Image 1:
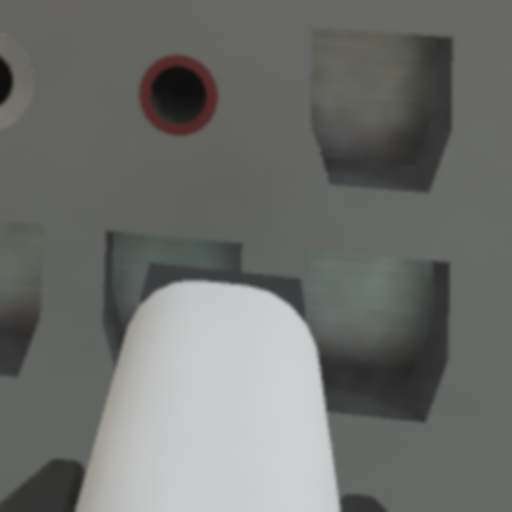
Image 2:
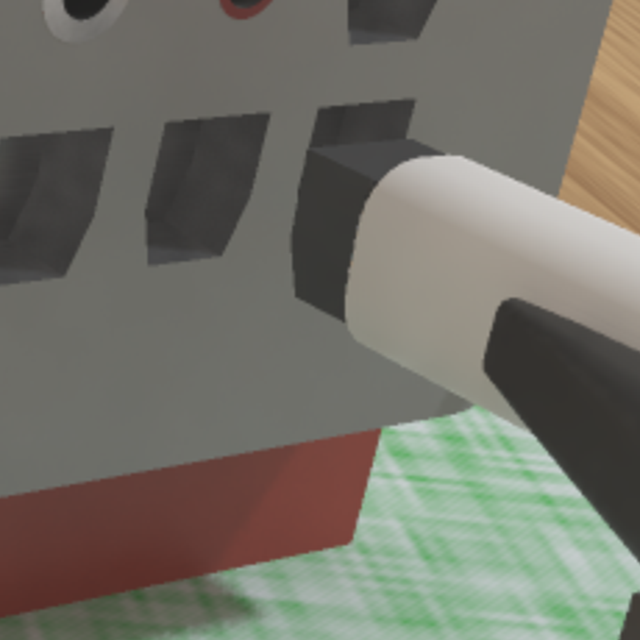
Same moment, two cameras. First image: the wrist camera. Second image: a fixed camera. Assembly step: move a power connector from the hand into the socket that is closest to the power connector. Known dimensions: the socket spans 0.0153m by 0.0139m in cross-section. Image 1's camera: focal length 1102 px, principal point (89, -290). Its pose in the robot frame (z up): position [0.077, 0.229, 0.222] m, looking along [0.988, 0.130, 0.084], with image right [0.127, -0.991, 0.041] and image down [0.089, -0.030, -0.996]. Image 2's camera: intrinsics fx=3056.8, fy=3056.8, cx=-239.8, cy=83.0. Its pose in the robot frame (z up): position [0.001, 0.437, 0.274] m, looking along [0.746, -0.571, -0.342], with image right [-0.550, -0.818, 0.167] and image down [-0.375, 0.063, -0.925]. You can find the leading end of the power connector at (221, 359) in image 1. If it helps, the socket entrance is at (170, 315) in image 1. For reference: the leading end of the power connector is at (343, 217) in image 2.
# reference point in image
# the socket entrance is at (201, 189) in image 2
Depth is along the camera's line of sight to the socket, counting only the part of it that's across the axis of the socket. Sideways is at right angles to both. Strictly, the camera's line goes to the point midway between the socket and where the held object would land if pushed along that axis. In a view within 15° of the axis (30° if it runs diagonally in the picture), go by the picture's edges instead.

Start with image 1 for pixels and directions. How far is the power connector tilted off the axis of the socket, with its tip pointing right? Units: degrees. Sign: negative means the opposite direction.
1.3
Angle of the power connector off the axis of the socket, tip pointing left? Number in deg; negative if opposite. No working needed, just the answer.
-1.3
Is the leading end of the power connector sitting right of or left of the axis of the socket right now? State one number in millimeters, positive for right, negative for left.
5.1
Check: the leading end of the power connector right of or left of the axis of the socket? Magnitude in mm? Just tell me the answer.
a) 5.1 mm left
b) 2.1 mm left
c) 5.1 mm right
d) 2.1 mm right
c
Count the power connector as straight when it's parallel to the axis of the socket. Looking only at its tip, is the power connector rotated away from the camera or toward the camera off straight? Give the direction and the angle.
Away from the camera, 4.3°
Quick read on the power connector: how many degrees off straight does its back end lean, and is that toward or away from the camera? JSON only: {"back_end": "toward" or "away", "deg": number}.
{"back_end": "toward", "deg": 4.3}
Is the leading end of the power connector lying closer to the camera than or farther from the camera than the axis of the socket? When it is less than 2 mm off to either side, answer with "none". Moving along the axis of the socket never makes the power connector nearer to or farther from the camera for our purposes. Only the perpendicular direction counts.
closer
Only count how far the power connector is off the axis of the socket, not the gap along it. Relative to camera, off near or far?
Near
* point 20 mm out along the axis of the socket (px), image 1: (158, 423)
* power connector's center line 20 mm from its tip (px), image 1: (214, 474)
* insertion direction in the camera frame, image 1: [0.13, 0.09, 0.99]
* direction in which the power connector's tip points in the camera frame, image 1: [0.14, 0.16, 0.98]
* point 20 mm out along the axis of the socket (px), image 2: (344, 277)
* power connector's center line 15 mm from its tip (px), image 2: (458, 273)
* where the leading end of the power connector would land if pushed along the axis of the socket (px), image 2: (246, 160)
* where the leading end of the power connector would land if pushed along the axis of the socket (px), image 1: (223, 292)
